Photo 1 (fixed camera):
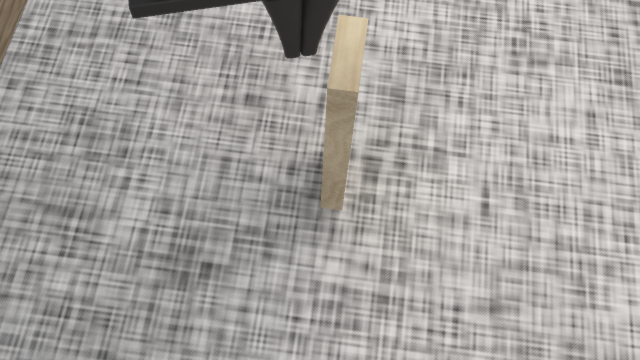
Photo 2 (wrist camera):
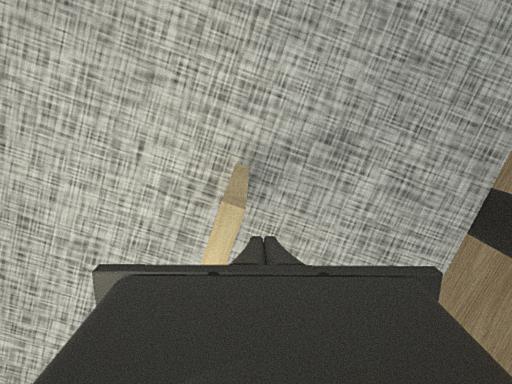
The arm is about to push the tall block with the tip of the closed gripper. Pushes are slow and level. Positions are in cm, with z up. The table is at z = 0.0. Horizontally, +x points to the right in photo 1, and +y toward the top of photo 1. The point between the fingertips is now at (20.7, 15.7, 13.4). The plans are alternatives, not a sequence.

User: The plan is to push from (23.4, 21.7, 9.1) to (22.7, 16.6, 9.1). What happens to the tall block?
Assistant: It starts to tip over.

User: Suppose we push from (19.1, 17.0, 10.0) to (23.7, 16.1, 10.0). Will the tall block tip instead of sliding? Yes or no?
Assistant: Yes

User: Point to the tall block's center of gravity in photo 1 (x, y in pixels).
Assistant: (340, 127)

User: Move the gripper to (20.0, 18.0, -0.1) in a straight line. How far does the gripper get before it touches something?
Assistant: About 5.4 cm
